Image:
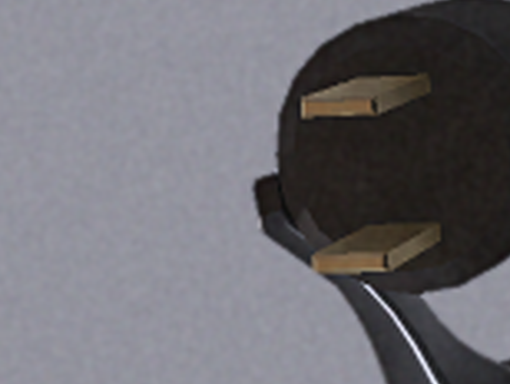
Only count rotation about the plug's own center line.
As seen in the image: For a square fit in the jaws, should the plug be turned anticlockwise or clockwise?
anticlockwise
